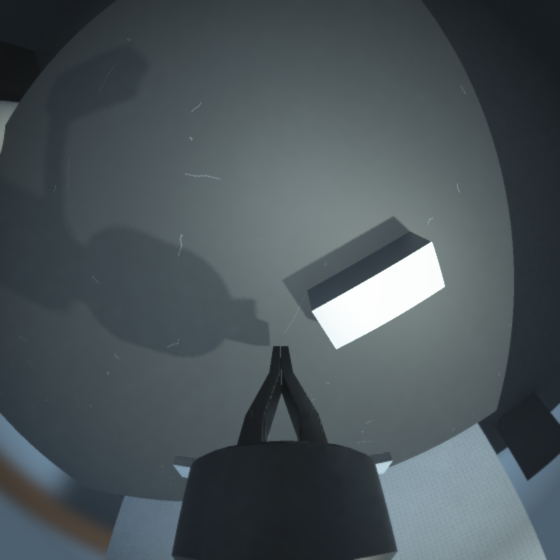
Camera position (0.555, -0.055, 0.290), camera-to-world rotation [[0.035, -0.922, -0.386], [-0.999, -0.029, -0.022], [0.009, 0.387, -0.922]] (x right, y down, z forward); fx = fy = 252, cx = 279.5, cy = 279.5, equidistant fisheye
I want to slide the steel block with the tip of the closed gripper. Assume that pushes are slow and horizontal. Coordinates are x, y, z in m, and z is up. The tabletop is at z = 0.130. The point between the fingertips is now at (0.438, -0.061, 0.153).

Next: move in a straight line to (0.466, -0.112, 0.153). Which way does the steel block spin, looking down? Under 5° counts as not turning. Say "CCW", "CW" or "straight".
CCW

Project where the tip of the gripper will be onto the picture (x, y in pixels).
(358, 325)

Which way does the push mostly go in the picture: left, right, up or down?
right

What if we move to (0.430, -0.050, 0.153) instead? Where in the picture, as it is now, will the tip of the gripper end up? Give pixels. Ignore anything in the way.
(265, 366)
